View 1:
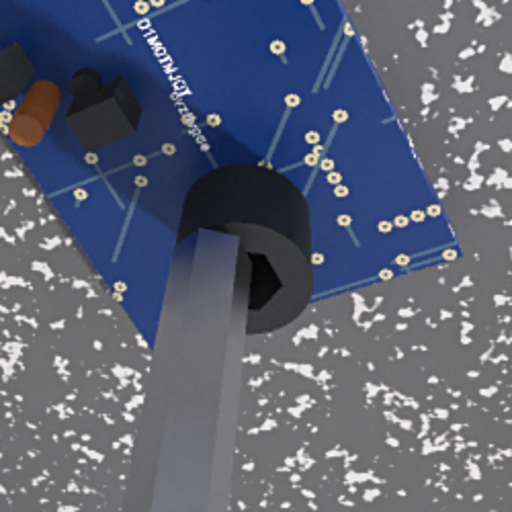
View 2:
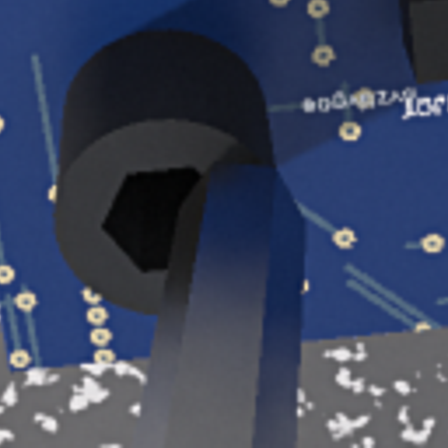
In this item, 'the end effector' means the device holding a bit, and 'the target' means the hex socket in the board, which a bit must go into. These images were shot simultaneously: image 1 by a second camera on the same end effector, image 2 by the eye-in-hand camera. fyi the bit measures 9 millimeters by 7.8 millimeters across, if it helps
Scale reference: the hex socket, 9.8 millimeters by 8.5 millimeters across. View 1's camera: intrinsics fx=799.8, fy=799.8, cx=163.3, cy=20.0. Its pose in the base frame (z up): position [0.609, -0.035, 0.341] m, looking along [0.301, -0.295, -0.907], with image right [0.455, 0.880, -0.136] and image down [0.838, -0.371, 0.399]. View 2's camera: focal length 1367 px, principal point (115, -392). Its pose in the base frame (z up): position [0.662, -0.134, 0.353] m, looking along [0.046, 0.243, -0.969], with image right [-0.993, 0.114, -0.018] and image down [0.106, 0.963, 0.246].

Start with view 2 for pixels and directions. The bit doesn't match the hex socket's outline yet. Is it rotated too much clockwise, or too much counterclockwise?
It's rotated too much clockwise.
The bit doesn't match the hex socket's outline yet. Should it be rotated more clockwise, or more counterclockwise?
It should be rotated more counterclockwise.
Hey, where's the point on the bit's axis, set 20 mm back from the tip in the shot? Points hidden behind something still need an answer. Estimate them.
(218, 413)
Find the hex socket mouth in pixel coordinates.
(167, 220)
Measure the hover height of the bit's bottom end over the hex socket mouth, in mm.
1 mm
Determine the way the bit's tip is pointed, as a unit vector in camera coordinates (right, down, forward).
[0.16, -0.15, 0.97]
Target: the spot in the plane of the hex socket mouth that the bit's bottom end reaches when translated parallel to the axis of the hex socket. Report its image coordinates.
(242, 203)
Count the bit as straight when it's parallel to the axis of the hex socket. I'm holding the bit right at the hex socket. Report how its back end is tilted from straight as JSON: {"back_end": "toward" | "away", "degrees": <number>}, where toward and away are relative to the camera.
{"back_end": "toward", "degrees": 6}
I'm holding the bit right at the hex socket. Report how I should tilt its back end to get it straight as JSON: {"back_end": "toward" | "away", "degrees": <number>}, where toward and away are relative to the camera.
{"back_end": "away", "degrees": 6}
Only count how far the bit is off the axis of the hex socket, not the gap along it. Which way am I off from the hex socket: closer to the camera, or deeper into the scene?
Closer to the camera.
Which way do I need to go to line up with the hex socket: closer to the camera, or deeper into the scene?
Deeper into the scene.
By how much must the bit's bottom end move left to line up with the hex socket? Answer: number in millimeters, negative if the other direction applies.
5
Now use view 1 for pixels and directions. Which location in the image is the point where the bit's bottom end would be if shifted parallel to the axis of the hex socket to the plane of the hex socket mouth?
(214, 246)
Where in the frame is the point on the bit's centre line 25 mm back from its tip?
(180, 471)
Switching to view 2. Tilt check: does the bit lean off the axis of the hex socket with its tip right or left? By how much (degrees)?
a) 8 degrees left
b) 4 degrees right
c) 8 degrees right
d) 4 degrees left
c
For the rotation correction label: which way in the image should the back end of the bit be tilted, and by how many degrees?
Right, 8°
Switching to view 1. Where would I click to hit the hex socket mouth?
(241, 280)
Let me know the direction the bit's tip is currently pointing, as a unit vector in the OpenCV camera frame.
[0.17, -0.55, 0.82]
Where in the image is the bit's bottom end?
(213, 251)
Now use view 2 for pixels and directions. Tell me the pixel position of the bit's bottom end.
(243, 210)
